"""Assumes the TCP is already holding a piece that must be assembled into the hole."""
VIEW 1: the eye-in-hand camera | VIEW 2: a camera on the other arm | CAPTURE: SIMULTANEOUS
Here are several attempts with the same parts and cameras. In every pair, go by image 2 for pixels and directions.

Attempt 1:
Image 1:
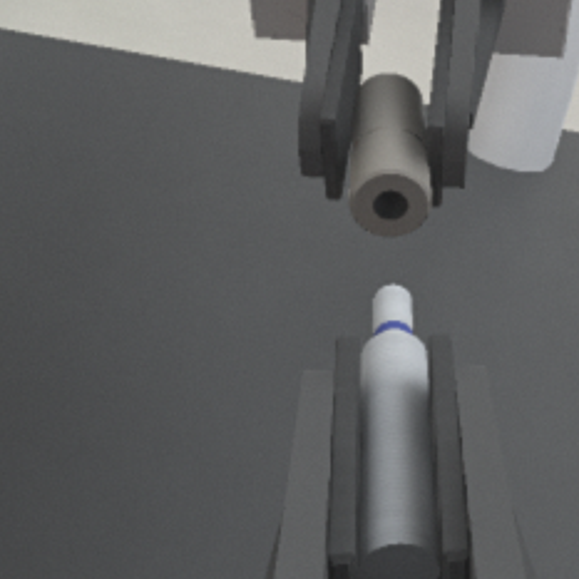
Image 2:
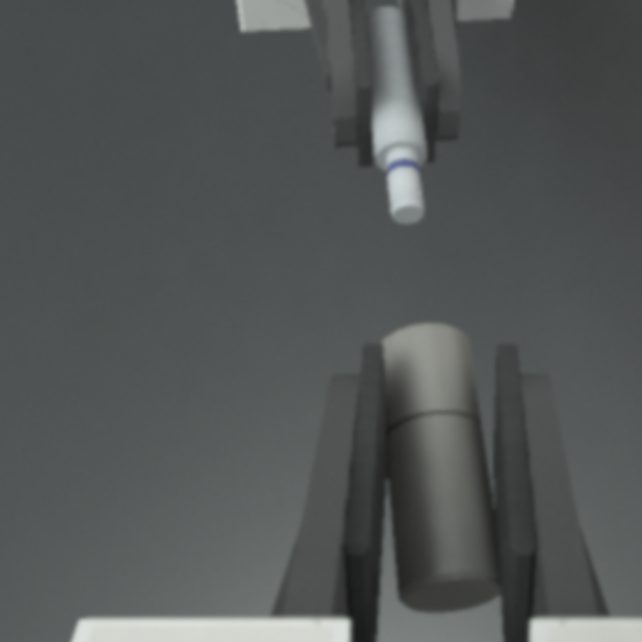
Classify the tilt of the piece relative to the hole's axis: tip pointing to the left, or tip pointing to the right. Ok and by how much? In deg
0 deg

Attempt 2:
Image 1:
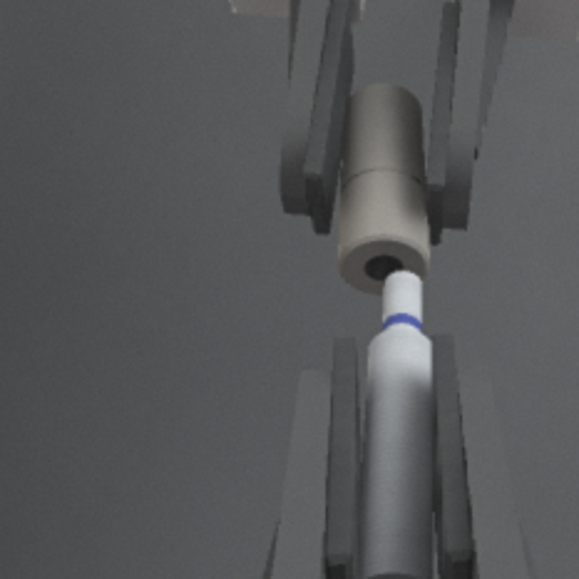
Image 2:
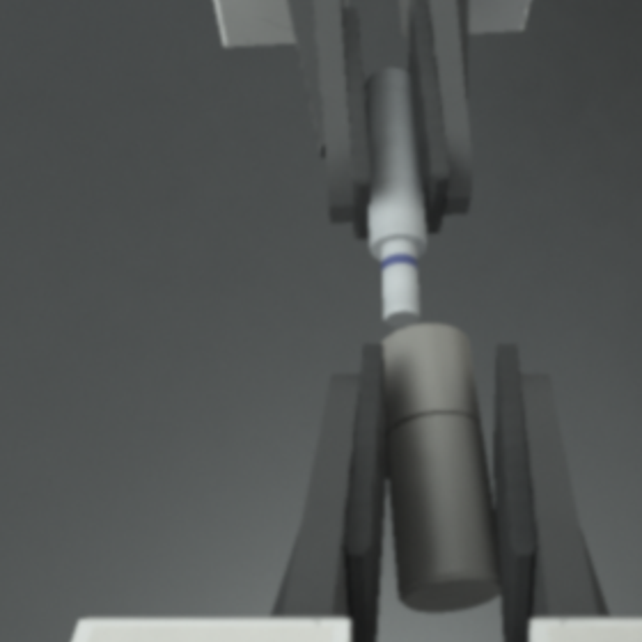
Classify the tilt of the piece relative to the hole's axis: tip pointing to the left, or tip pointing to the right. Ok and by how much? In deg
3 deg left
